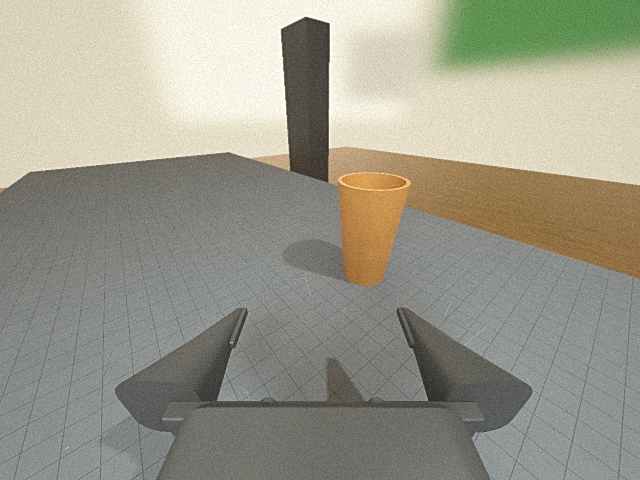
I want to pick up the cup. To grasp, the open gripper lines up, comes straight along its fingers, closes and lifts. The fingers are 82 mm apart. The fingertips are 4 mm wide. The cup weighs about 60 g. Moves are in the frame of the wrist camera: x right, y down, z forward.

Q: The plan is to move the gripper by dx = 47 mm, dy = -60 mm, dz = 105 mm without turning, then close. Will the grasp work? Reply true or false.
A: true

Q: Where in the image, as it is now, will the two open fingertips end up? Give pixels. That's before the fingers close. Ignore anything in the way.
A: [327, 219] and [408, 218]

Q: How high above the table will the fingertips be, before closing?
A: 67 mm
